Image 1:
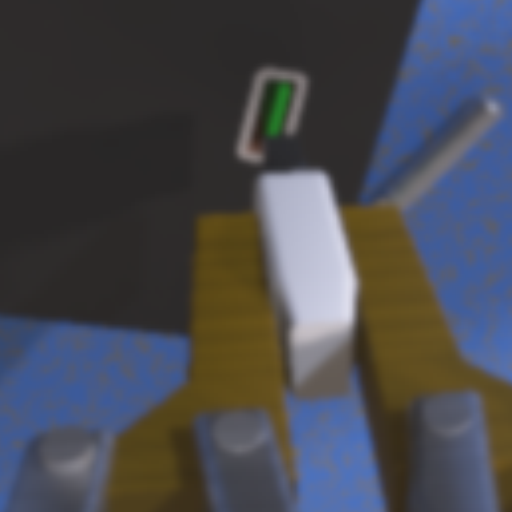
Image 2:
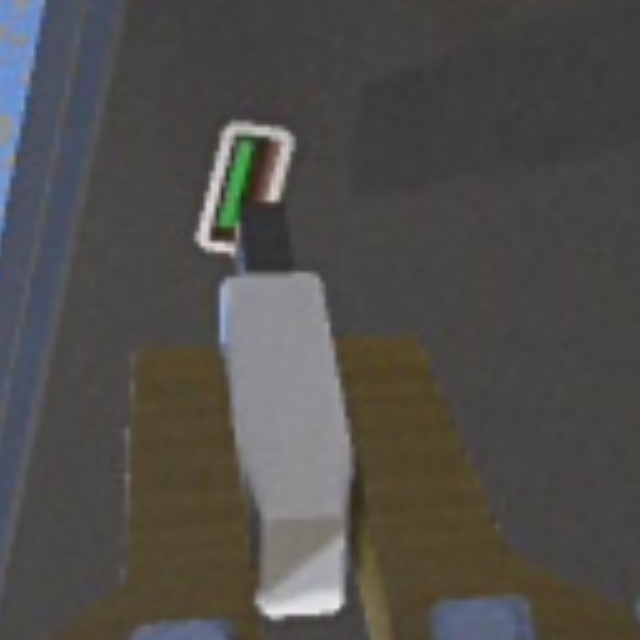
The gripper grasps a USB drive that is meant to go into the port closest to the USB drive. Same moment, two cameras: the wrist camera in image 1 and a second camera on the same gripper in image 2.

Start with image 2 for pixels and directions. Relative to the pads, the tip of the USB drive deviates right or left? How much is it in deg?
1° right

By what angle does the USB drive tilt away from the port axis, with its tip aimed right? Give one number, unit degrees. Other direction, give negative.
1

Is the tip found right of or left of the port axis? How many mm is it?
0.2 mm right

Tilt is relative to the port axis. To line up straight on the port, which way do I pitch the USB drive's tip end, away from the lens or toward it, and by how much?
Away from the lens, 4°

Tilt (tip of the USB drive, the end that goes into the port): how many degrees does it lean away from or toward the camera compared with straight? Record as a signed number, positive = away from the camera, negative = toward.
-4°

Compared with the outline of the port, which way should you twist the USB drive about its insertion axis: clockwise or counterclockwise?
Twist it clockwise.

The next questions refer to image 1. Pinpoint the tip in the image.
[280, 173]

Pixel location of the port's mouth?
[272, 117]

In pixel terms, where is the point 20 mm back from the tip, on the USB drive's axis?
[298, 258]

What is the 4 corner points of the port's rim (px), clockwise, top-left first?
[264, 75], [299, 81], [279, 157], [245, 152]

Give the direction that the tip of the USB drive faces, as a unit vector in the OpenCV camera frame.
[-0.15, -0.47, 0.87]

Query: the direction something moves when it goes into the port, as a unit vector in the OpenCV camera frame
[-0.13, -0.53, 0.84]

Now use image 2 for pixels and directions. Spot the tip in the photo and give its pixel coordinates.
[258, 255]

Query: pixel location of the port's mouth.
[244, 190]

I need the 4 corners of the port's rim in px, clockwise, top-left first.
[234, 131], [283, 139], [254, 247], [207, 240]

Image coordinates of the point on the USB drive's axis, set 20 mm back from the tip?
[278, 396]

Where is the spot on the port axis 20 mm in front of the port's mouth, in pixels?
[265, 303]

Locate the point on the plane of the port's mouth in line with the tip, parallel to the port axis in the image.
[245, 183]

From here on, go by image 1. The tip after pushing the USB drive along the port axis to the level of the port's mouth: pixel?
[271, 121]

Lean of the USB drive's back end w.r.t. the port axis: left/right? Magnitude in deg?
1° right
